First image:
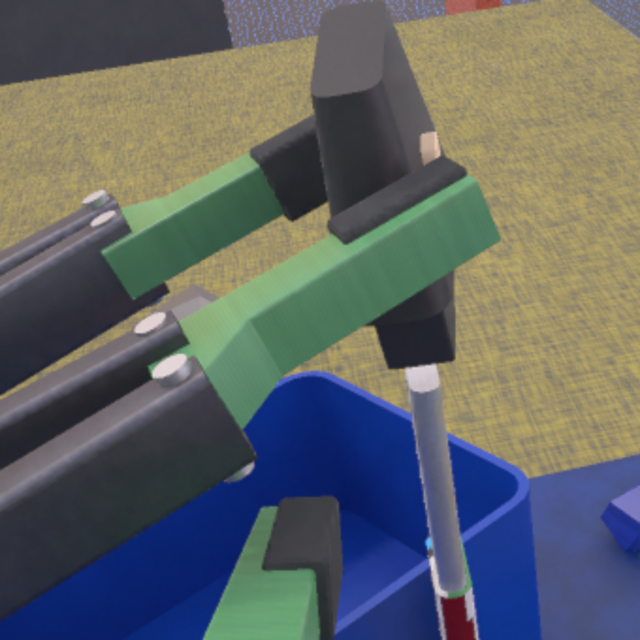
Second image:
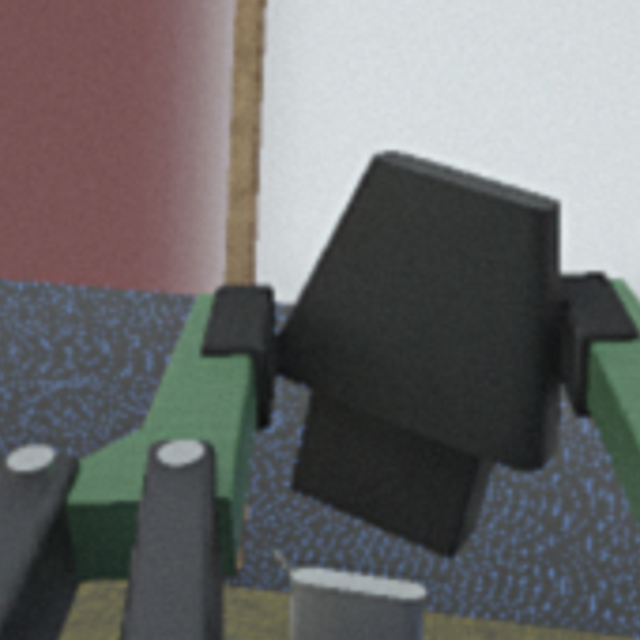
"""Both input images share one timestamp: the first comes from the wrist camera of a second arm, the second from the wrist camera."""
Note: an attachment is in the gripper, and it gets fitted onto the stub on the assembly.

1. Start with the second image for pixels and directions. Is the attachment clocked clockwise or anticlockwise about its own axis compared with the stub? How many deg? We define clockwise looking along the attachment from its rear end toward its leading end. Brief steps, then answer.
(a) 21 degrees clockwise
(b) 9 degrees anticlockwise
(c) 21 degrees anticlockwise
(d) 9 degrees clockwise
Across its leading end, its midline runs from [304, 475] to [464, 544]
Matched to the stub, that would run from [299, 481] to [468, 538]
So it's rolled about 9° clockwise
Answer: d
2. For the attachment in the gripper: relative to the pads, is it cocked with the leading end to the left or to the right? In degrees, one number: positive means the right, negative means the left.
-14
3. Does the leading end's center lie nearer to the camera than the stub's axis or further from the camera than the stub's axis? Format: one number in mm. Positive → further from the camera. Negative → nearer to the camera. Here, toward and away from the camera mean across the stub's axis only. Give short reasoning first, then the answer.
The second image: leading end at [382, 509], stub at [358, 582]
The first image: leading end at [422, 315], stub at [419, 363]
Let g be the gap along the axis, d the offset away from the second image's camera, and s the offset to the right in the second image
s ≈ 3.0 mm
In the second image it looks 10.4 mm out along the axis: 0.91 g + 0.4 d = 10.4
In the first image it looks 1.6 mm across the axis (right is positive): 0.97 d + 0.26 s = 1.6
Solving: g = 11.1 mm, d = 0.8 mm
Answer: 0.8
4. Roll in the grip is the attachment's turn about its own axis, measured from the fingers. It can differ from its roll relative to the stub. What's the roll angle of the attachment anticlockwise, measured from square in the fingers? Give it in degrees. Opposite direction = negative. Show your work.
Across its leading end, its midline runs from [304, 475] to [464, 544]
Square in the fingers, that would run from [294, 492] to [469, 525]
So it's rolled about 26° clockwise
Answer: -26
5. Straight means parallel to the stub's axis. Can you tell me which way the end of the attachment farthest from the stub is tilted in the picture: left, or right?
Right
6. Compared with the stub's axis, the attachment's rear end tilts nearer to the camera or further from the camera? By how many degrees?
9 degrees nearer
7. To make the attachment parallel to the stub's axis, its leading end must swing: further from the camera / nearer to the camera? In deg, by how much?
9 degrees nearer
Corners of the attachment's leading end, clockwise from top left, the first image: [392, 273], [454, 263], [456, 362], [387, 372]
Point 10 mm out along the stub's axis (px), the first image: [413, 314]
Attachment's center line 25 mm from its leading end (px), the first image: [390, 196]
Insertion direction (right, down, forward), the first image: [0.10, 0.81, 0.58]
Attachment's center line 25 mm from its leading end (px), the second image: [422, 352]
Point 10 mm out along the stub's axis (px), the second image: [361, 516]
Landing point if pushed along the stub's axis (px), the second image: [378, 581]
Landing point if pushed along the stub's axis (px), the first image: [429, 369]
